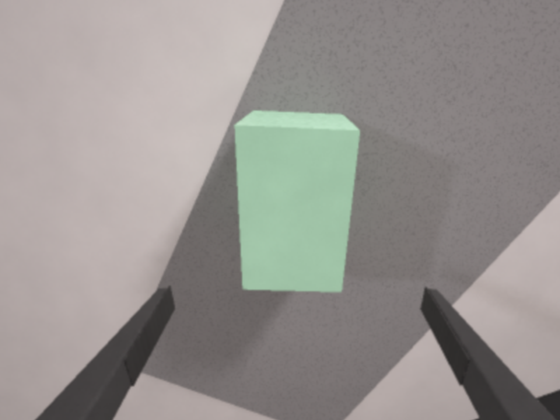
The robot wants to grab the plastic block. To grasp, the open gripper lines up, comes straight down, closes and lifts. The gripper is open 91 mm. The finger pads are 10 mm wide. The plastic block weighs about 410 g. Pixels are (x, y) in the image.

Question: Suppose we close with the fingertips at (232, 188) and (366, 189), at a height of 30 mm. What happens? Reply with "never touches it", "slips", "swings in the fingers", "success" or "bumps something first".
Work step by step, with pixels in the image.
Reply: Way in: clear.
The fingers overlap it by 46 mm from their tips.
Width at the pads: 61 mm
Once gripped, the pads press on it head-on.
Weight: about 410 g
Center of mass: (295, 196), 3 mm horizontally from the middle of where it's gripped
The pads can hold that.
Answer: success
